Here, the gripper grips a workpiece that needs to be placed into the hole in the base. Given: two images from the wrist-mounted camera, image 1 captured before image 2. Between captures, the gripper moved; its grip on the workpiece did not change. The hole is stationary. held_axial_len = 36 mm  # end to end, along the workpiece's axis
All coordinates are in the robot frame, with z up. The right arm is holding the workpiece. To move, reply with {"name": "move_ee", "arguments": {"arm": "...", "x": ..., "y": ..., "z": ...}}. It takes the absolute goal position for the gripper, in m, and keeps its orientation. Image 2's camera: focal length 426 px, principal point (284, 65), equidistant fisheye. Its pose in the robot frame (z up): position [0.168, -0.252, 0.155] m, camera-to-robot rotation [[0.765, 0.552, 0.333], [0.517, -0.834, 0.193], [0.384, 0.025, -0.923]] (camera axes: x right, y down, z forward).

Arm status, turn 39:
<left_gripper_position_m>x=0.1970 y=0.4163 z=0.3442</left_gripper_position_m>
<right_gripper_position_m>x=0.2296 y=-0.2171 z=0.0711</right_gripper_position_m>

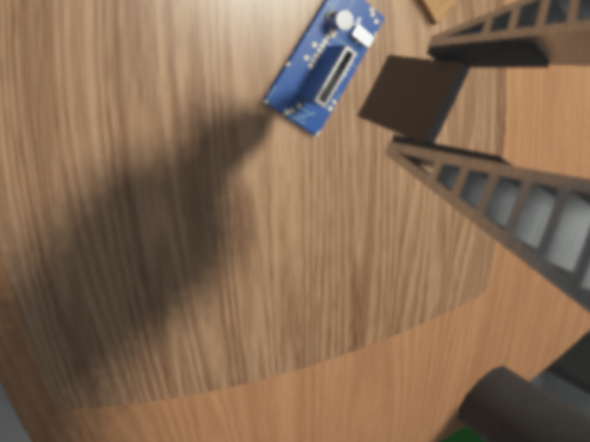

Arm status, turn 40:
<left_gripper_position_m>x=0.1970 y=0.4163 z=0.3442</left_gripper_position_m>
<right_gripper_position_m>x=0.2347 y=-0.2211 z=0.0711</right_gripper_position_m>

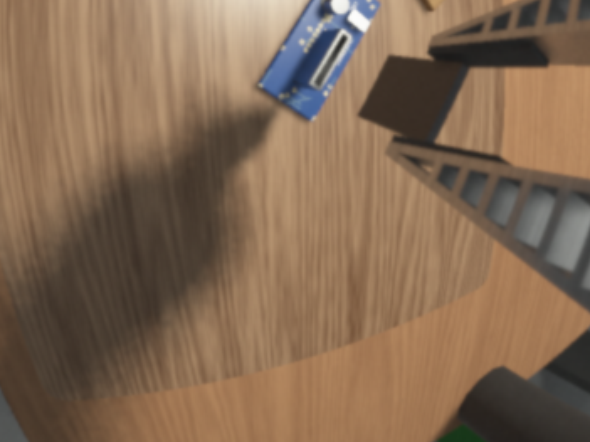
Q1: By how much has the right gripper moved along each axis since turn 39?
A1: x=0.0051 y=-0.0040 z=0.0000
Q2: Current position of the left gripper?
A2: x=0.1970 y=0.4163 z=0.3442
